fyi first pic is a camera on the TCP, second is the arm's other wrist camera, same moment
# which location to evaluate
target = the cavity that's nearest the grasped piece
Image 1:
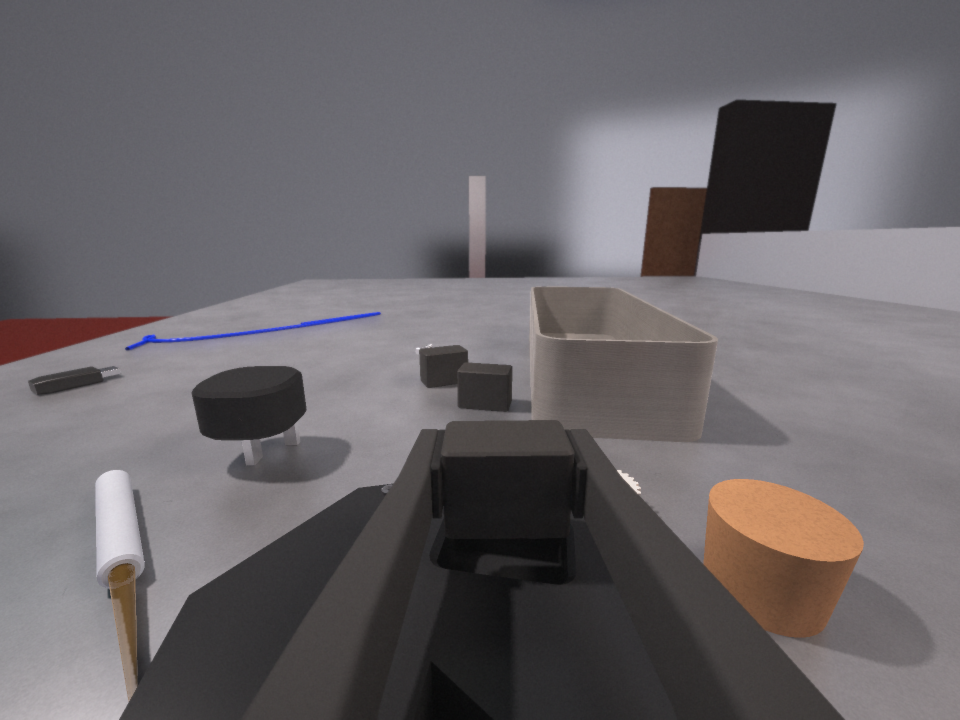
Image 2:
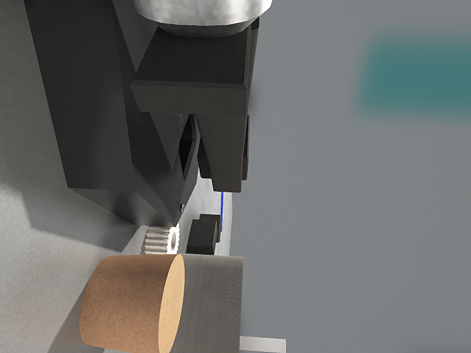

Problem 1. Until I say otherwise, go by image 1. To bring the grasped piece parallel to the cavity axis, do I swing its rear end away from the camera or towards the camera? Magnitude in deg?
0 deg
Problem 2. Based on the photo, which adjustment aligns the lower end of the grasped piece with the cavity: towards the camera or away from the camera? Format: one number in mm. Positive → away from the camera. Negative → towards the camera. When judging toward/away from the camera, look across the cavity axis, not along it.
-1
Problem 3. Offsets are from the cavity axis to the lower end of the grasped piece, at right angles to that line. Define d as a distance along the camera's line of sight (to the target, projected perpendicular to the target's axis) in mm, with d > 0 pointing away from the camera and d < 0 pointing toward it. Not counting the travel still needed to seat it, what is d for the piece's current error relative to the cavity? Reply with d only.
1
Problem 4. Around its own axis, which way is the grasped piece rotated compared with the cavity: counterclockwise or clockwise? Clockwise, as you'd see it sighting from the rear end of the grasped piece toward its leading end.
counterclockwise
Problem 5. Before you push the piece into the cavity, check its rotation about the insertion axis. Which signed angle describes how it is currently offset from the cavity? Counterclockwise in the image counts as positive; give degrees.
+10°
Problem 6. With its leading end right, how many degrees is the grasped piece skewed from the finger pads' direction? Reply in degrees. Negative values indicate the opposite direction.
1
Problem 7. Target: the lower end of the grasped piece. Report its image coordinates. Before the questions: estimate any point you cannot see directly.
(505, 516)
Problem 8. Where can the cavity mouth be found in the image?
(504, 540)
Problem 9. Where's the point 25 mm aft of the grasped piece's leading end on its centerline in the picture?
(505, 435)
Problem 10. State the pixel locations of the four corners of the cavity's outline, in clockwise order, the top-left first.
(453, 509), (566, 522), (568, 580), (433, 561)
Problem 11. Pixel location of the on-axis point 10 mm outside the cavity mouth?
(505, 510)
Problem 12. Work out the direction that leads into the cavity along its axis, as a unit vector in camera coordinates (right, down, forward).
[0.00, 0.96, 0.28]
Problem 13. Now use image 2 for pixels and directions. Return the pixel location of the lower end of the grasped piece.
(202, 145)
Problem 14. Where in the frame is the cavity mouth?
(188, 143)
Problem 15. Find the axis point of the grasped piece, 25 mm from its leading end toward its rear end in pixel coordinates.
(248, 147)
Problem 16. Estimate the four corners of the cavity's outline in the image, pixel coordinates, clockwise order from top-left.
(192, 108), (196, 139), (185, 180), (179, 147)
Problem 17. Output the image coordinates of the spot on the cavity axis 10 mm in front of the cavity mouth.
(207, 144)
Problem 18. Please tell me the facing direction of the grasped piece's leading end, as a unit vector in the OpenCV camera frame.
[-1.00, -0.05, 0.02]
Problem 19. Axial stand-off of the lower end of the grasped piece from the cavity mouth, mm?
7 mm
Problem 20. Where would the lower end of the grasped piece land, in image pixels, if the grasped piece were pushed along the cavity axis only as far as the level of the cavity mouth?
(189, 144)
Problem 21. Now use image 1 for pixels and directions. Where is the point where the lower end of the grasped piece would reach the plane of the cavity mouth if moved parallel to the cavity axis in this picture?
(504, 538)
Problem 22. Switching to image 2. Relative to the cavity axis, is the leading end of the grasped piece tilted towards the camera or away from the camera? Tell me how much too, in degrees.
towards, 1 deg
